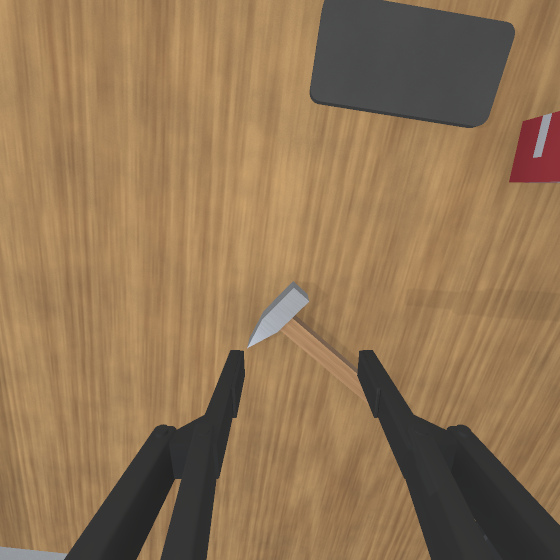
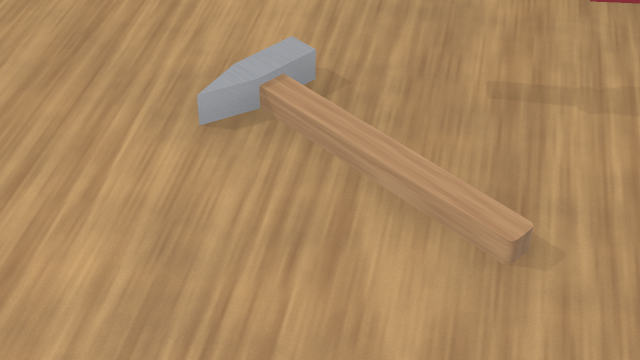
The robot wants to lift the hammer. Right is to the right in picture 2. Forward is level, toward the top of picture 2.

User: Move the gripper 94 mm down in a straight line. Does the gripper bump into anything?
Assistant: No.
